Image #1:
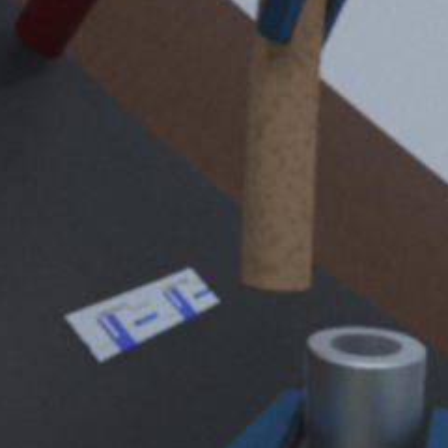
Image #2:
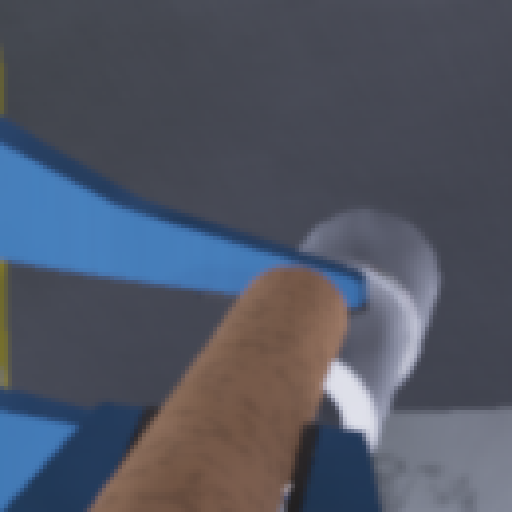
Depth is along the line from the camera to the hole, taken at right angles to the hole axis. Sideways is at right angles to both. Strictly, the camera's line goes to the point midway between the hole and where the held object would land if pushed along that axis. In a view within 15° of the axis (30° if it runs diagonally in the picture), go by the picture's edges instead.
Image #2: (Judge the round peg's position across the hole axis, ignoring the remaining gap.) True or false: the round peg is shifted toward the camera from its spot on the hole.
True
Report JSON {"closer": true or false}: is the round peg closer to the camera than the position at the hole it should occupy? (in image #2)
{"closer": true}
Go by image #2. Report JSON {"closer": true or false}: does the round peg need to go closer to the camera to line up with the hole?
{"closer": false}
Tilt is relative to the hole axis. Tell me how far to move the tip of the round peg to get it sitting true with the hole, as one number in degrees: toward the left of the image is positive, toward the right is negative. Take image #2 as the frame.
-1.6°
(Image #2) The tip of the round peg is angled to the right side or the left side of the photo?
It is angled to the left side.
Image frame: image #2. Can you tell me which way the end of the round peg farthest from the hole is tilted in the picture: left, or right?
Right
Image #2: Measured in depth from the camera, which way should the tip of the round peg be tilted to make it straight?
Toward the camera
